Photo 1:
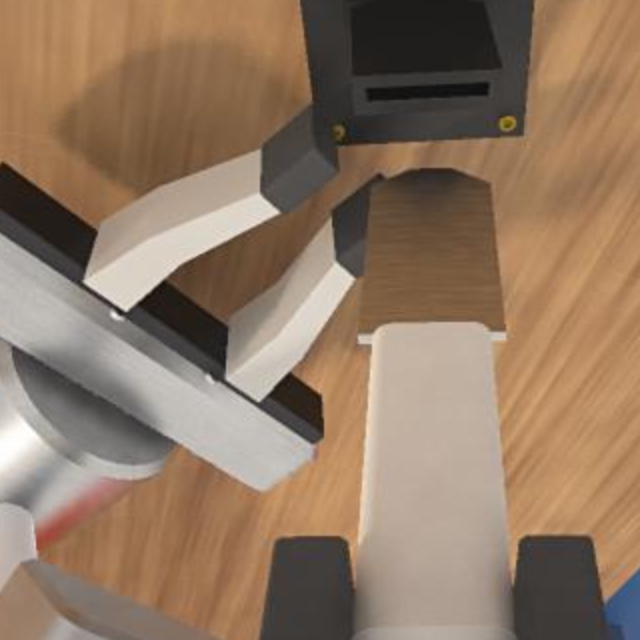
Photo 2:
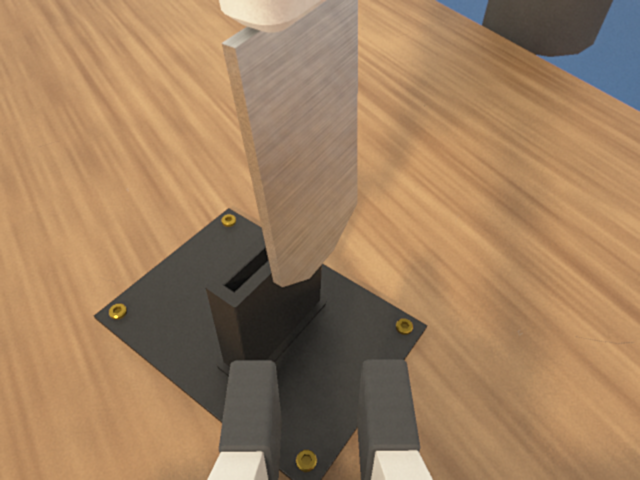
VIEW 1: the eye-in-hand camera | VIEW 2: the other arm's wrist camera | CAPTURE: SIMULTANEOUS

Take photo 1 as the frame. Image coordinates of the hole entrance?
(428, 92)
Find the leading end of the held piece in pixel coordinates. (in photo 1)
(430, 170)
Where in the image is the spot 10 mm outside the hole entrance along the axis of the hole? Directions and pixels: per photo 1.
(431, 114)
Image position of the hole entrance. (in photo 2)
(268, 251)
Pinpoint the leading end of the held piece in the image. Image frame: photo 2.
(319, 262)
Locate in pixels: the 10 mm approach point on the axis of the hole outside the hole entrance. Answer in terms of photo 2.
(266, 224)
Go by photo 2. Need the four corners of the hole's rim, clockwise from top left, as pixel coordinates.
(223, 284), (298, 216), (308, 222), (234, 291)
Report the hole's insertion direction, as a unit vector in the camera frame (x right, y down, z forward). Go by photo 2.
[-0.02, 0.67, 0.74]
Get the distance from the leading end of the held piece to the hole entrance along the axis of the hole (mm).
7.9
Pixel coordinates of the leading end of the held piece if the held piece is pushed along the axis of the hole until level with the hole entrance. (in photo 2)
(319, 283)
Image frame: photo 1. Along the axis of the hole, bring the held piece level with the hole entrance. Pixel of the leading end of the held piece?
(428, 152)
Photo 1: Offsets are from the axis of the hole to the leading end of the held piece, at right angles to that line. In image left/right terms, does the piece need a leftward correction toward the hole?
No
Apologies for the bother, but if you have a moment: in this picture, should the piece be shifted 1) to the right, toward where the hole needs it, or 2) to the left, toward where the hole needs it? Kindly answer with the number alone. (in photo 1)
1
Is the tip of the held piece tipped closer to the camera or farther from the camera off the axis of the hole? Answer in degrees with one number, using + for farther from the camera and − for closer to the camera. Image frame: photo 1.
3.2
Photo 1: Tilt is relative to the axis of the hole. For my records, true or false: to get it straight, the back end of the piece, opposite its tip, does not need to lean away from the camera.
False
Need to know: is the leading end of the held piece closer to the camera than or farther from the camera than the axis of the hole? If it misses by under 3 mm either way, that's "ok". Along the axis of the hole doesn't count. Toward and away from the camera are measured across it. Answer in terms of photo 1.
Farther
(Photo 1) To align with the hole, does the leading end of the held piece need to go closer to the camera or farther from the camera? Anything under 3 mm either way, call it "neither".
Closer
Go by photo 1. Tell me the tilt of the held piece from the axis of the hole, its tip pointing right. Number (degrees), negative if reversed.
4.0
